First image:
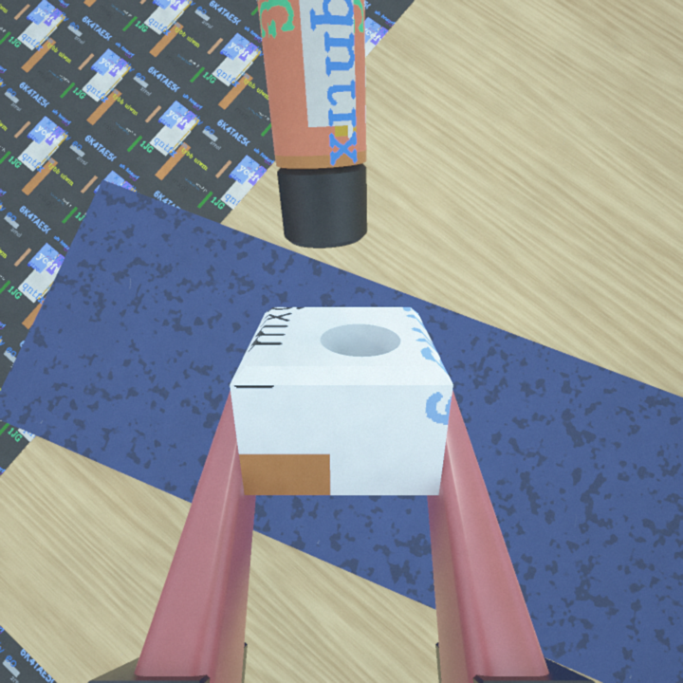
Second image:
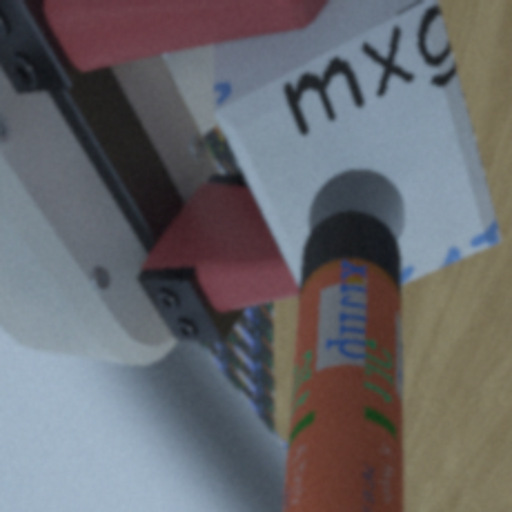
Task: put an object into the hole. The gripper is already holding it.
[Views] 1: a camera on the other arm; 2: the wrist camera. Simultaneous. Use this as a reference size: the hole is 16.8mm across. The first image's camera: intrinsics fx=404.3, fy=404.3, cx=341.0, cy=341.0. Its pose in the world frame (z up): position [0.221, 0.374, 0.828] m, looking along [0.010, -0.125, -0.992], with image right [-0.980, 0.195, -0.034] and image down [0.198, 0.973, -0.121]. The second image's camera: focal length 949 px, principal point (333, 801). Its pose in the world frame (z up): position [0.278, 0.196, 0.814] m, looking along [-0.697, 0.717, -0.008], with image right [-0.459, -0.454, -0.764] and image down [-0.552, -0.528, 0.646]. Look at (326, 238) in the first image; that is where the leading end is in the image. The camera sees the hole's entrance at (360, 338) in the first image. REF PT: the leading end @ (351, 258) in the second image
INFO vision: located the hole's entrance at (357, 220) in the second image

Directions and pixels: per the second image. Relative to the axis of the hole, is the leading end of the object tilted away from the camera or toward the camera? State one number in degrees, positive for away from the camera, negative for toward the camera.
1
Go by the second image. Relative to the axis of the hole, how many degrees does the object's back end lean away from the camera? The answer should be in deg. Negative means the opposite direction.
-1
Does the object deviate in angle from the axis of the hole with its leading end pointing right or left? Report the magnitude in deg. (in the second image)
Right, 5 degrees
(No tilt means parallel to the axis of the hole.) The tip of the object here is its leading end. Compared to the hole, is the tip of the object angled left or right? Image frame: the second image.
Right.
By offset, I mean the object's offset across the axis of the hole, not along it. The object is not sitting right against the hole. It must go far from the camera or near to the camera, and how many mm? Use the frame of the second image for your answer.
Far from the camera, by 7 mm.
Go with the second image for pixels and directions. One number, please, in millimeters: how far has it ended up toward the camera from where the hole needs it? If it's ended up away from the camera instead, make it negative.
+7 mm
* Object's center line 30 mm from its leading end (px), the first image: (313, 39)
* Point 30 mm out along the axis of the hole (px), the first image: (363, 184)
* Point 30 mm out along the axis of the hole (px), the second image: (372, 332)
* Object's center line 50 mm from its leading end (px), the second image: (344, 488)
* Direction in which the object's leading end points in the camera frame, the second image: [0.03, -0.88, 0.48]
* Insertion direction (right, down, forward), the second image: [-0.07, -0.88, 0.48]
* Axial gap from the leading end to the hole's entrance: 21 mm
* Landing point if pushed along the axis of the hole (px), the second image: (342, 182)
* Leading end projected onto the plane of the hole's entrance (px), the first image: (327, 338)
